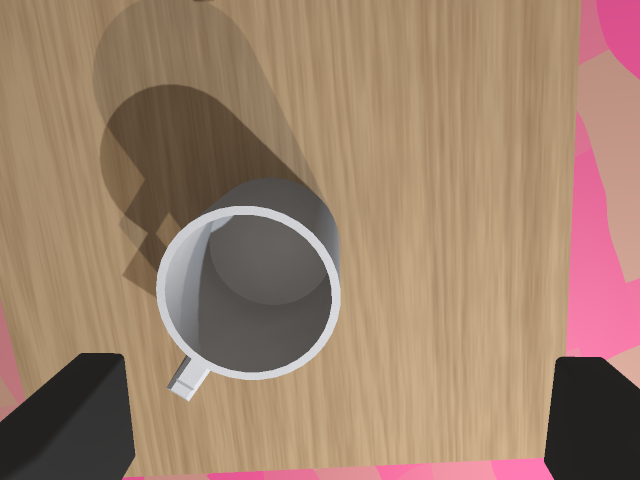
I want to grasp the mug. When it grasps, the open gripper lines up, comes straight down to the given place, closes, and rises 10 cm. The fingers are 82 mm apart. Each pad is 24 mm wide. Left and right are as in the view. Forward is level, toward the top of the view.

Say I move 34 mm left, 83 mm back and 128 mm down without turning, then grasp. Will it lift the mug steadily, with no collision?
No.
